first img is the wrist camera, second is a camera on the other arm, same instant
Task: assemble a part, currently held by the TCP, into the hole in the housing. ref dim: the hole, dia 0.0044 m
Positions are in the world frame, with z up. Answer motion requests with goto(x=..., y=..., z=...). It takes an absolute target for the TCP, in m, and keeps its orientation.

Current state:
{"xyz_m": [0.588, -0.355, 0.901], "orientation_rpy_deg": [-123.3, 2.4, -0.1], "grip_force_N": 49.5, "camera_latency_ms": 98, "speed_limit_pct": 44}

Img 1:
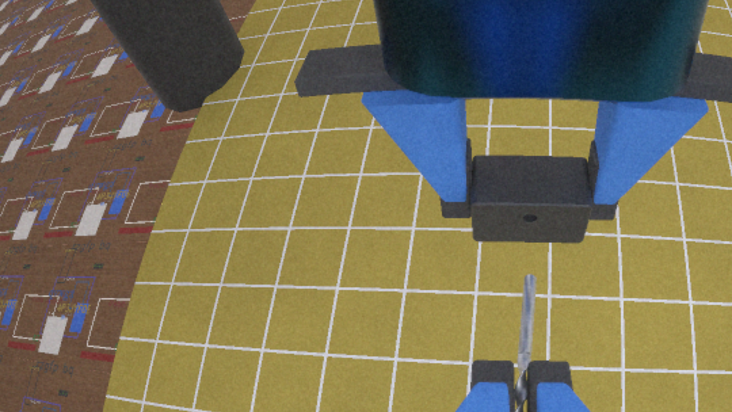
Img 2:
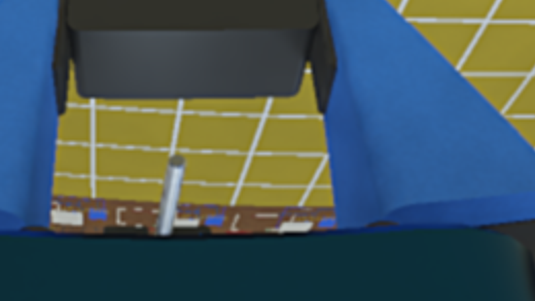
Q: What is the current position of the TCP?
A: [0.588, -0.355, 0.901]
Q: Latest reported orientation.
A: [-123.3, 2.4, -0.1]
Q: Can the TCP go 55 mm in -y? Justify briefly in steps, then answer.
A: Now at [0.588, -0.355, 0.901]
Move by [0.000, -0.055, 0.000]
x: 0.588 + 0.000 = 0.588
y: -0.355 - 0.055 = -0.410
z: 0.901 + 0.000 = 0.901
So: goto(x=0.588, y=-0.410, z=0.901)
